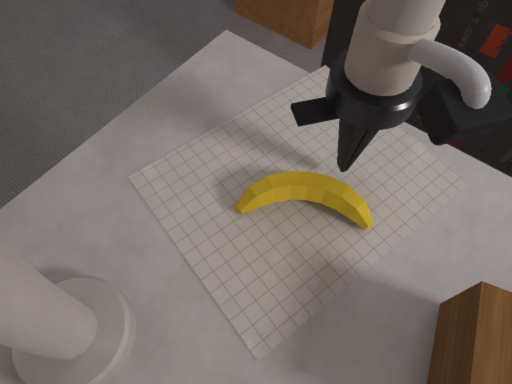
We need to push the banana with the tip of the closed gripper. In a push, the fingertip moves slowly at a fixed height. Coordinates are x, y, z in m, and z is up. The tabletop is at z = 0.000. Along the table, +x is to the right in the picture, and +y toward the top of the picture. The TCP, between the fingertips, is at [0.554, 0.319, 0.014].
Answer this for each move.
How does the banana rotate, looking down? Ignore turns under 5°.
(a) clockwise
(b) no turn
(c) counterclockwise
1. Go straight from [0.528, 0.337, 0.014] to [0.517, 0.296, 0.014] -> b
